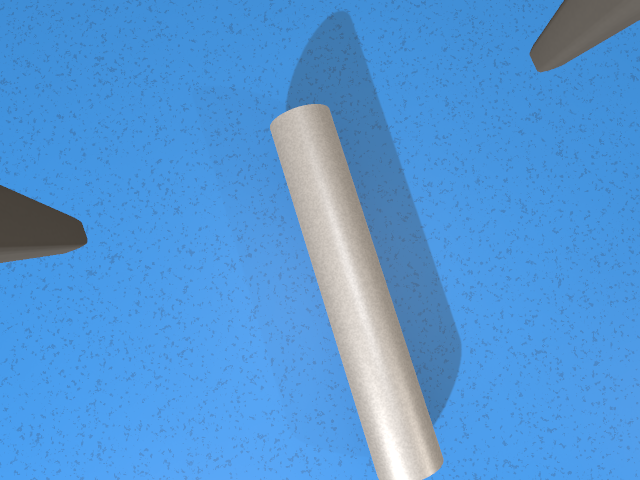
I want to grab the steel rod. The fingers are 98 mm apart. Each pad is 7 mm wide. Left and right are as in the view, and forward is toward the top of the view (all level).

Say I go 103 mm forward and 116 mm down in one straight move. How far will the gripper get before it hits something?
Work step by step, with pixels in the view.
Path of the gripper's tip: [314, 144] to [316, 18]
Height above the table: 124 mm to 8 mm
Nothing is in the way.
Answer: All the way
